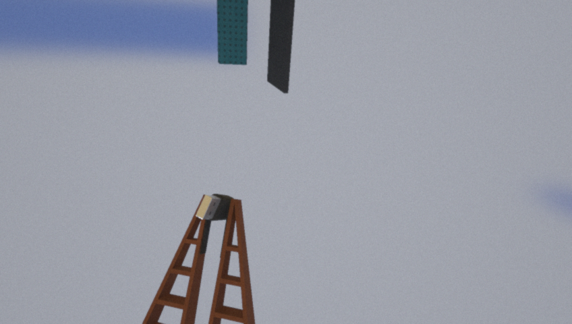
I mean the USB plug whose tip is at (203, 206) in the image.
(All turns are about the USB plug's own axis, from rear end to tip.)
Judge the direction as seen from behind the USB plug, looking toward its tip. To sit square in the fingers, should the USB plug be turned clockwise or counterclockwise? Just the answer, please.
clockwise
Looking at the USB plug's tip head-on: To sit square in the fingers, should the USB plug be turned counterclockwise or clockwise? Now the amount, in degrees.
16° counterclockwise
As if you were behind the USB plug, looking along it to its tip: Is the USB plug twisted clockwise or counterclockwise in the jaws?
counterclockwise
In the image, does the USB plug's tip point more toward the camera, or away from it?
toward
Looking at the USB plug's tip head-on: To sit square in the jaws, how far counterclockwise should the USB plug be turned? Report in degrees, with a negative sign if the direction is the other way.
16
